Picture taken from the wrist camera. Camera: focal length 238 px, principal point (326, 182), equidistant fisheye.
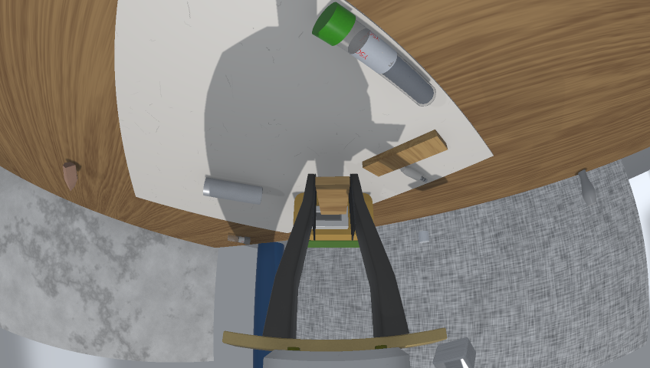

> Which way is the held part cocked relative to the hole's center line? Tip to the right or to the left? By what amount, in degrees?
2 deg right
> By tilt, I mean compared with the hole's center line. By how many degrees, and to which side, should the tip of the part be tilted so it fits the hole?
2° to the left
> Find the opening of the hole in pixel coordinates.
(328, 216)
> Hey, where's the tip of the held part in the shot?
(333, 211)
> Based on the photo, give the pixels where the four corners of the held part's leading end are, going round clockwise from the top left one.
(321, 208), (345, 208), (346, 214), (321, 214)
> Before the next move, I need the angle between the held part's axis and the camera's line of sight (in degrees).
18
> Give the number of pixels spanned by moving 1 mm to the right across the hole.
1.1
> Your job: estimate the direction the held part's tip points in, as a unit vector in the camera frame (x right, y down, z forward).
[0.04, 0.42, 0.91]
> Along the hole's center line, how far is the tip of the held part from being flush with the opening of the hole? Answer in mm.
Unclear at this size: about 2 to 24 mm. A closer look would help.
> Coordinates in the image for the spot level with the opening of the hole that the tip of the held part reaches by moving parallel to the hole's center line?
(333, 216)
